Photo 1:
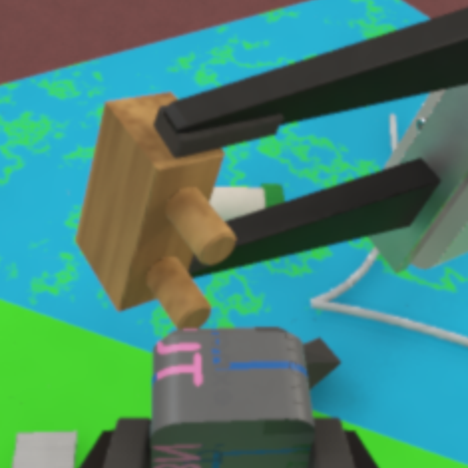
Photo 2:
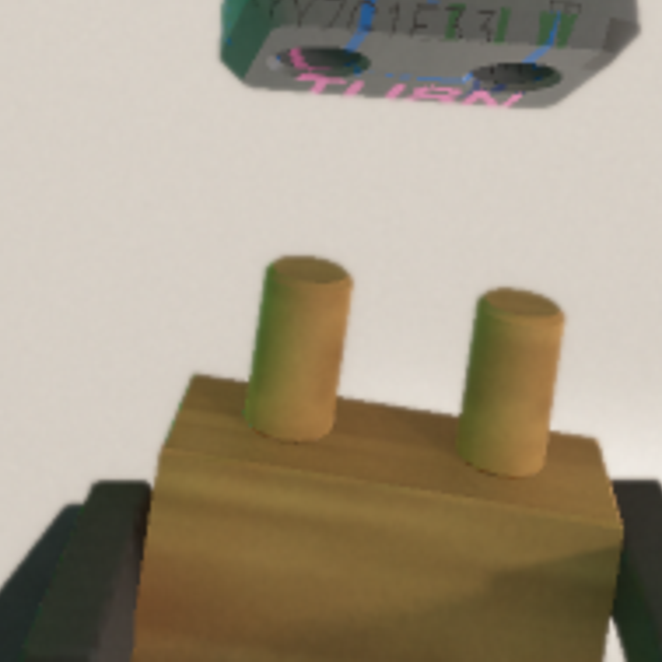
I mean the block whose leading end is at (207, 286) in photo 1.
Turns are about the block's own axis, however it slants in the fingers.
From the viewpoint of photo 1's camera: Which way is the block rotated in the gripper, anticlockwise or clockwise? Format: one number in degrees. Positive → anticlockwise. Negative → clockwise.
-2
